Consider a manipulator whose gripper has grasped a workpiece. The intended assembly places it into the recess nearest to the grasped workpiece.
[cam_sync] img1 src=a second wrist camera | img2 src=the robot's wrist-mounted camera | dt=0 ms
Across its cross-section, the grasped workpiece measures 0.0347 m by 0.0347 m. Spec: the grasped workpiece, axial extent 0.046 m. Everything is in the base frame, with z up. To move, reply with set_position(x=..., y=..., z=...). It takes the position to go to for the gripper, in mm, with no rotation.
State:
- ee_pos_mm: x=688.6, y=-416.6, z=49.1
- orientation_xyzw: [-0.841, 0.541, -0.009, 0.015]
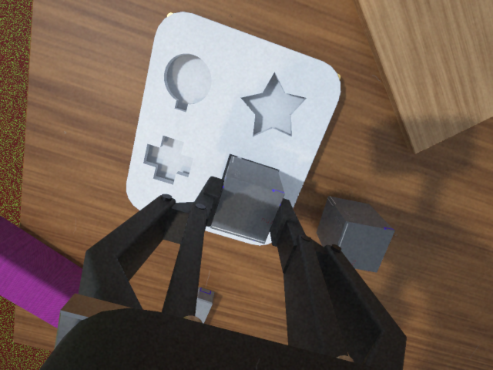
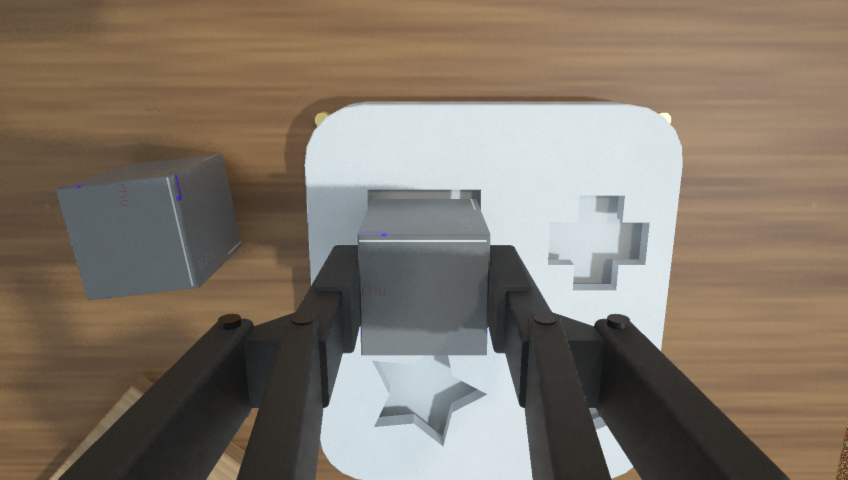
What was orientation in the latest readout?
[-0.841, 0.541, -0.009, 0.015]
